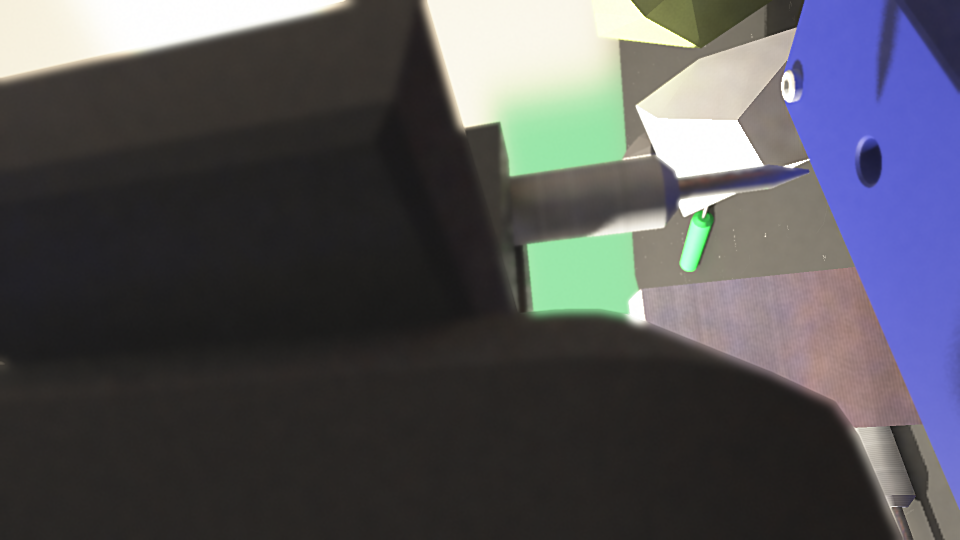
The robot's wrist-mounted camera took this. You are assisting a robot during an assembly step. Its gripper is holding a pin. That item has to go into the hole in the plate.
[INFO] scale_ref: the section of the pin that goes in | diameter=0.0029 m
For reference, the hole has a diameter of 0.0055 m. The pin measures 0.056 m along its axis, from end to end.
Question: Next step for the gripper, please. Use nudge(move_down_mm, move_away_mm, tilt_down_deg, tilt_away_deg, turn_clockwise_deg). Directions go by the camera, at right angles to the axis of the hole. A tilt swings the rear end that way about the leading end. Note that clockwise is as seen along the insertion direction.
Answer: nudge(-0.2, 0.2, 0, 0, 0)
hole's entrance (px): (867, 161)
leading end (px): (808, 171)
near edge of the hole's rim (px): (880, 160)
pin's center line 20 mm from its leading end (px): (637, 194)
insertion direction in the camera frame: [0.98, -0.11, -0.19]
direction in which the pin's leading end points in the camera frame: [0.98, -0.11, -0.19]

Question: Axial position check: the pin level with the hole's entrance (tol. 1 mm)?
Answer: no
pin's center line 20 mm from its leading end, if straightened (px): (637, 194)
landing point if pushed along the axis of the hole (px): (868, 163)
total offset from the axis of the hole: 0.2 mm
